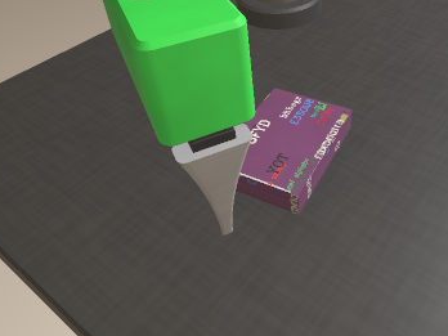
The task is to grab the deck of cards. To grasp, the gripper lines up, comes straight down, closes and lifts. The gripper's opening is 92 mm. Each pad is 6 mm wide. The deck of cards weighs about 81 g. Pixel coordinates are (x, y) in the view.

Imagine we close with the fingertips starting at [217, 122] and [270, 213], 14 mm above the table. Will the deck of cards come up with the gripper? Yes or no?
No
